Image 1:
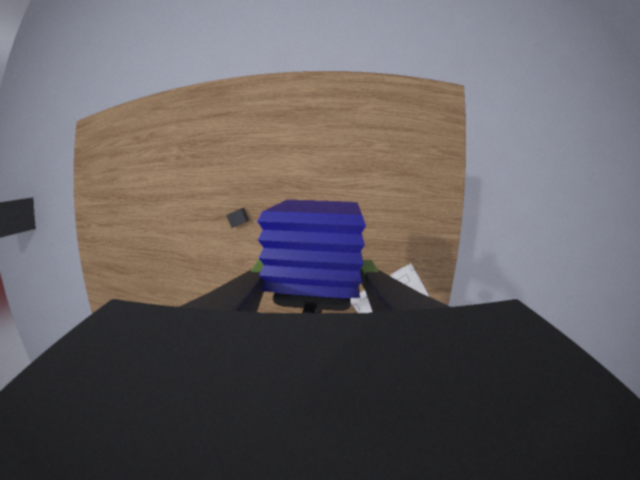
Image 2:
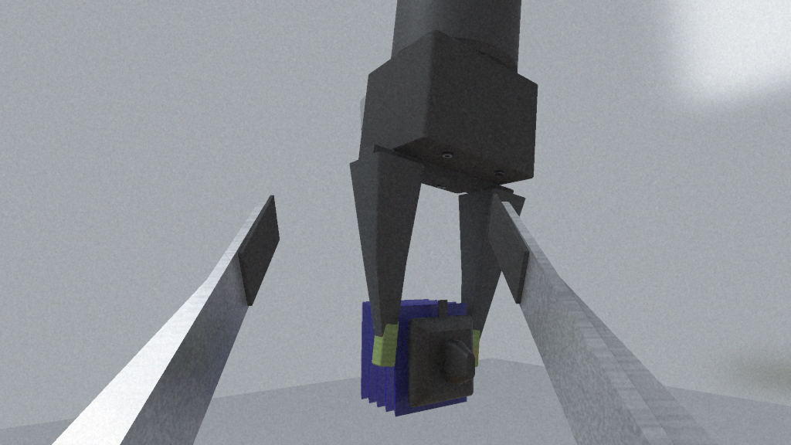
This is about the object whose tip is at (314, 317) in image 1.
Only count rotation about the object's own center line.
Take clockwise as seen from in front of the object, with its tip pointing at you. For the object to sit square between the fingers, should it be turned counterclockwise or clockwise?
clockwise
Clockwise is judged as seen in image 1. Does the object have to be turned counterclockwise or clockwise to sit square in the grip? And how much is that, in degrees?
counterclockwise, 7°
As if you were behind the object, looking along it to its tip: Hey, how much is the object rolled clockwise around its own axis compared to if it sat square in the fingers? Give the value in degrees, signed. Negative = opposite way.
7
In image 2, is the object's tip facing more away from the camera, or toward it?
toward
